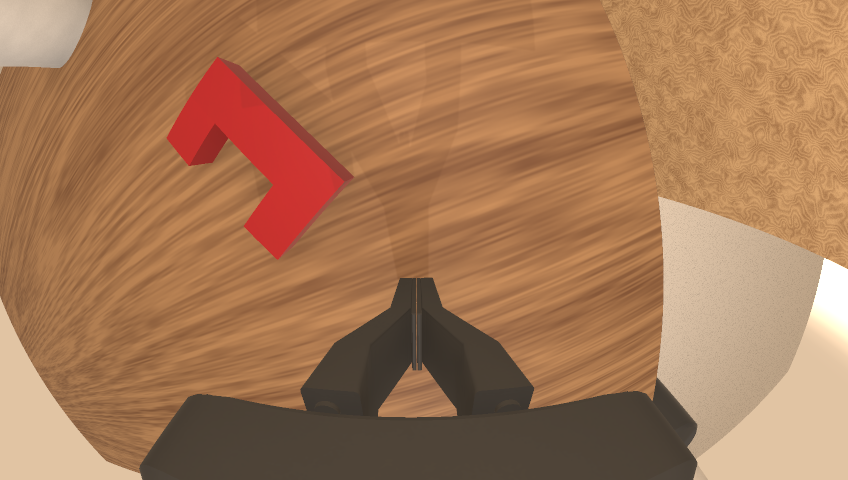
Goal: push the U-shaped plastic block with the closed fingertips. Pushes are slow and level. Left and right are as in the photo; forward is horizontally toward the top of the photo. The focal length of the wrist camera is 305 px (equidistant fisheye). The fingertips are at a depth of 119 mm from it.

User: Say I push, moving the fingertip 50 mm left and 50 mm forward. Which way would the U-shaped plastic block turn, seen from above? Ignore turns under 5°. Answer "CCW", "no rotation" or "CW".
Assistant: no rotation

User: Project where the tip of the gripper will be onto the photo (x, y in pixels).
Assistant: (281, 179)

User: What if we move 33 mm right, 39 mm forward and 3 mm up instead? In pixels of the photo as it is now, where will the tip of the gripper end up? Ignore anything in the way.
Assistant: (508, 209)

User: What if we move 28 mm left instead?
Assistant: (347, 303)

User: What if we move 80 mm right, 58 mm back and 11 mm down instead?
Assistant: (560, 376)

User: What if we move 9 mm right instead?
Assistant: (439, 303)
